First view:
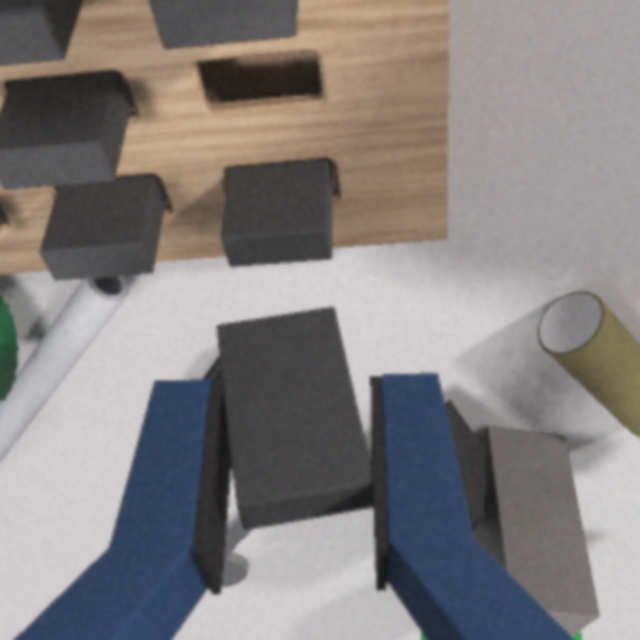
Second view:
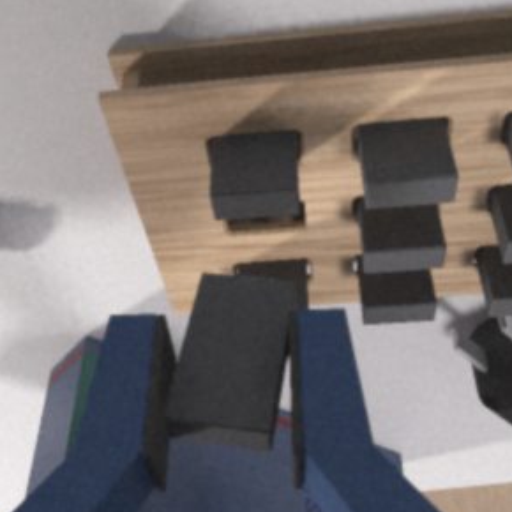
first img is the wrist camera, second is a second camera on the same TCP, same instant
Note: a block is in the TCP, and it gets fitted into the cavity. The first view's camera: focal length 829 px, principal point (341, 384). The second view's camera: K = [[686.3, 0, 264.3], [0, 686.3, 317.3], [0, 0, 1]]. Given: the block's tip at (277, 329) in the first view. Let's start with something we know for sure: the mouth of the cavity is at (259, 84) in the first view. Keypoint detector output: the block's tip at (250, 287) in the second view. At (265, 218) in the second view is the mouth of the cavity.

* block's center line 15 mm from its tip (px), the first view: (294, 427)
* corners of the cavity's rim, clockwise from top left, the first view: (192, 64), (317, 52), (324, 102), (206, 113)
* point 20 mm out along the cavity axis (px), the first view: (251, 186)
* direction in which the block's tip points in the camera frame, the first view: [-0.17, -0.79, 0.59]
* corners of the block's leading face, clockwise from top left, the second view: (201, 270), (297, 280), (297, 304), (206, 294)
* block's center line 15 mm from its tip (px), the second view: (231, 369)
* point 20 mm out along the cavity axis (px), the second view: (266, 299)
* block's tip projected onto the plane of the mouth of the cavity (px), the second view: (251, 160)
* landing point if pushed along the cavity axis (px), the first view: (285, 174)

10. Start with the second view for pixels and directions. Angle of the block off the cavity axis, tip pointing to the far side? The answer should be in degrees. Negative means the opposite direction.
-1.0

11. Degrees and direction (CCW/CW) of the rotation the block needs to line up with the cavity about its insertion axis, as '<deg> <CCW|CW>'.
3.6 CCW

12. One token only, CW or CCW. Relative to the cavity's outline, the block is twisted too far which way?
CW

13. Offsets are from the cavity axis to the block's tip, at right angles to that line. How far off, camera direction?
15 mm too close to the camera.

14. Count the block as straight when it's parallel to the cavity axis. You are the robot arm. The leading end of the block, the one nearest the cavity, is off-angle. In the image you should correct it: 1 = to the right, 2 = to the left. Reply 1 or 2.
2

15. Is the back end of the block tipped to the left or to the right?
left

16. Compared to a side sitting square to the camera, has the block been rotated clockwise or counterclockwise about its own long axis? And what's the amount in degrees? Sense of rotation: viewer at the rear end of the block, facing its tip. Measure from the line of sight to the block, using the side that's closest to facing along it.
10.9 deg counterclockwise

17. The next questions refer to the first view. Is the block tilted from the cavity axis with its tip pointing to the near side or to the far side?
far side

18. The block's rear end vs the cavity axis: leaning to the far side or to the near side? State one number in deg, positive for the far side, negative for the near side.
-2.1
